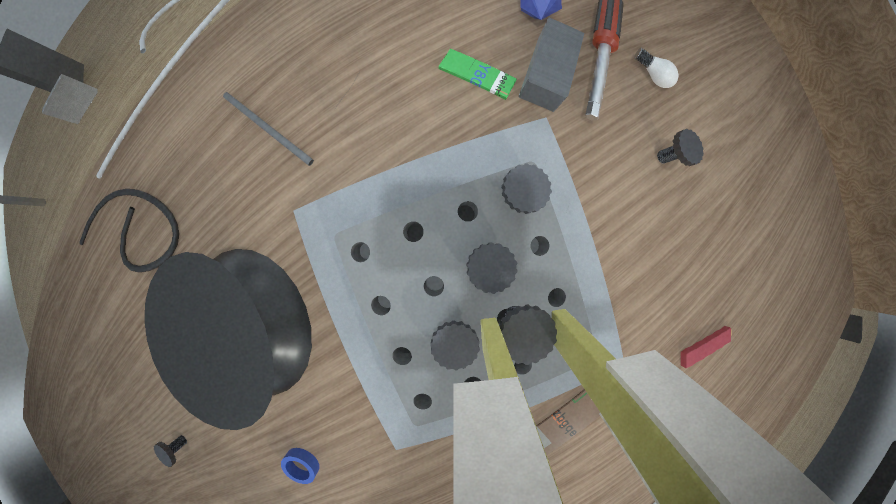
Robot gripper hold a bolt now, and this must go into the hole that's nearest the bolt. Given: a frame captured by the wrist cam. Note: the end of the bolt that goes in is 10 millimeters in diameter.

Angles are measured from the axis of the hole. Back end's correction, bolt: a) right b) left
a

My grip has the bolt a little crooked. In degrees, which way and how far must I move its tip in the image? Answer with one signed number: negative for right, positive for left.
2°

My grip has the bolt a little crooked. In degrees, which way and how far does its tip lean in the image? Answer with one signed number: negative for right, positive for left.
-2°

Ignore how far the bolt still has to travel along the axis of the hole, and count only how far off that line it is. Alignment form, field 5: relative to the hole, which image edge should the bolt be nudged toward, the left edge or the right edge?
Left edge

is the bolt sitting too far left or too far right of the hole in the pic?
too far right

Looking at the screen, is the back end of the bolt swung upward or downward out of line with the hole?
downward

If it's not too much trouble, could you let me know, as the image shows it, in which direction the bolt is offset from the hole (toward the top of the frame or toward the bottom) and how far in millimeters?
Toward the top of the frame, 4 mm
